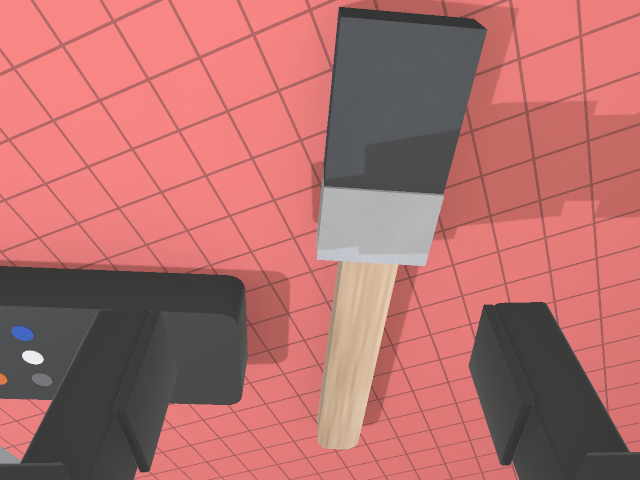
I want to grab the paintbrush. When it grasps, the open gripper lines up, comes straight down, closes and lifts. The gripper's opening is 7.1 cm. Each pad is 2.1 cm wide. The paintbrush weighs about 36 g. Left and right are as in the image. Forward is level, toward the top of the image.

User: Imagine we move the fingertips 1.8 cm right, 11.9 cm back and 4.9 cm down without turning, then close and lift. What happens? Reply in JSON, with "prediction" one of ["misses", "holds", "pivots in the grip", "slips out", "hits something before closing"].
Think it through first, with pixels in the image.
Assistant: Open fingertips: [282, 439] and [437, 436]
Their height above the table: 0.6 cm
Way in: clear.
The fingers overlap it by 0.6 cm from their tips.
Width at the pads: 1.7 cm
Once gripped, the pads press on it head-on.
Weight: about 36 g
Center of mass: [367, 262], 9.8 cm horizontally from the middle of where it's gripped
The pads can hold that.
Answer: {"prediction": "holds"}

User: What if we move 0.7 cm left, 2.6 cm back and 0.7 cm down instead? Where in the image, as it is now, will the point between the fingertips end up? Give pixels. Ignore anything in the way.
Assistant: [296, 385]

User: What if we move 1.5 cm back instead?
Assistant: [322, 380]
